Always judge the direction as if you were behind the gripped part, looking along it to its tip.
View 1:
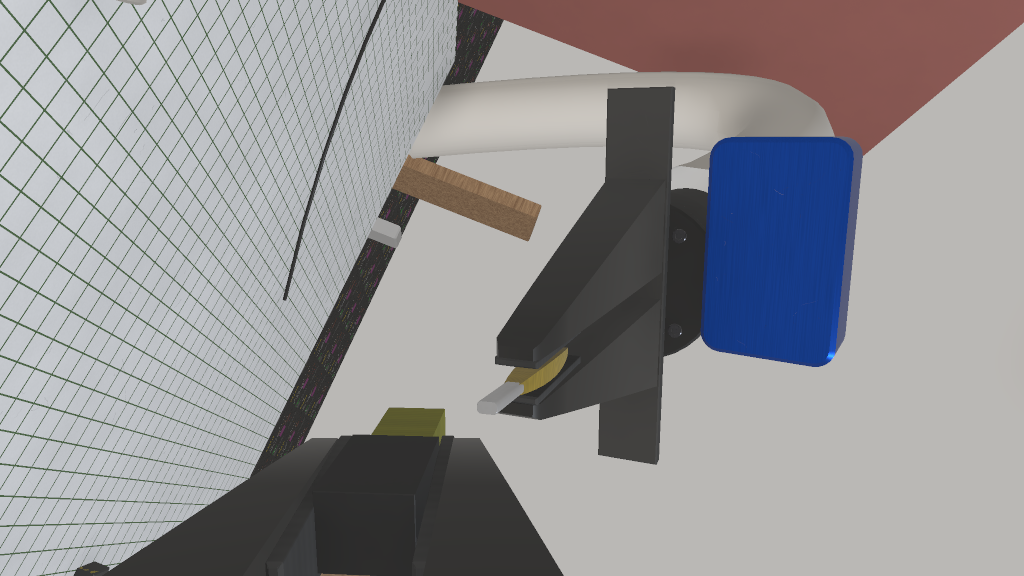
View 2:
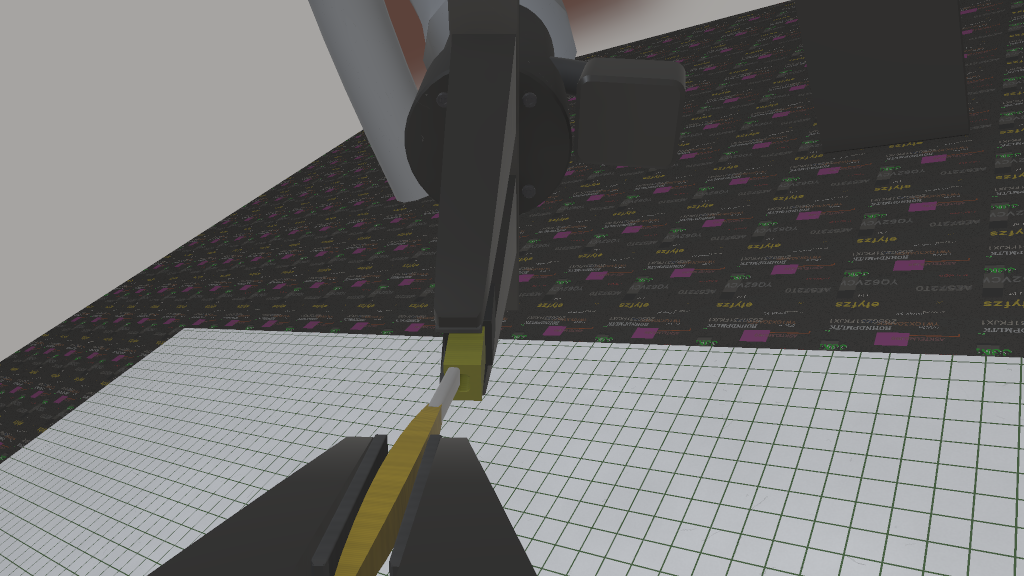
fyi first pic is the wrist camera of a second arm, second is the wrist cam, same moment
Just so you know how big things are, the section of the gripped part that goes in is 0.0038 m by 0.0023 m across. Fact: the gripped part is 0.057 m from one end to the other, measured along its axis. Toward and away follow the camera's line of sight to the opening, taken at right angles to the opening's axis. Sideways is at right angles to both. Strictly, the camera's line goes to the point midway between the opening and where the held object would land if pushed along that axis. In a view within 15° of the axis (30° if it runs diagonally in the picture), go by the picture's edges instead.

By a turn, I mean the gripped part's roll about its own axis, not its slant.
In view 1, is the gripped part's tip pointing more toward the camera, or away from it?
Toward
